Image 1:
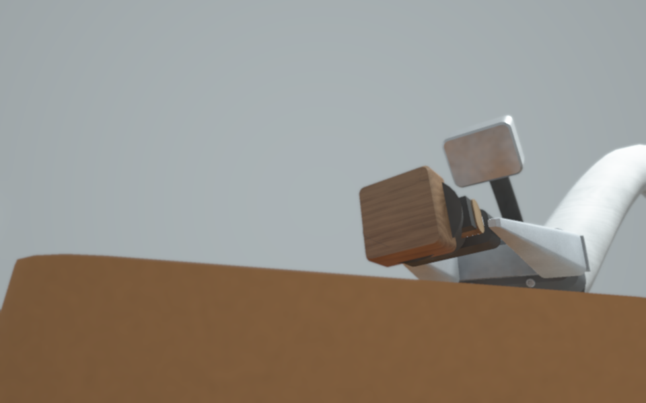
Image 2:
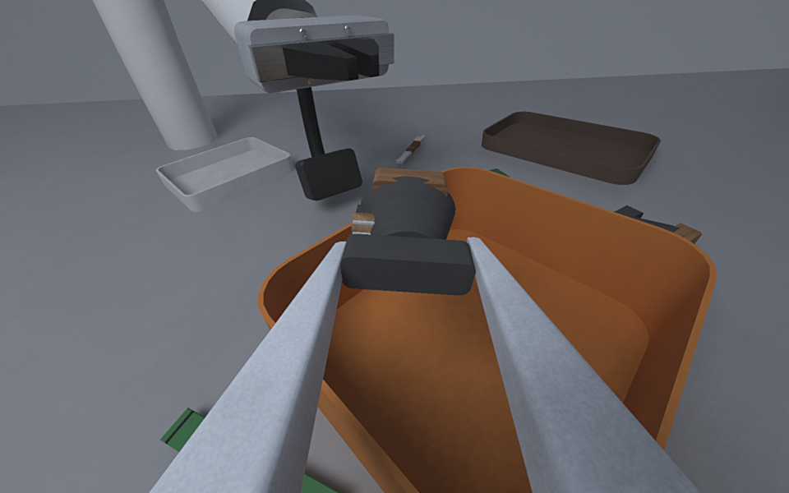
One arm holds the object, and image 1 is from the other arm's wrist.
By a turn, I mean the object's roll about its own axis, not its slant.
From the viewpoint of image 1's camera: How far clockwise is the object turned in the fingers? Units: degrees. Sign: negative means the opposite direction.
-6
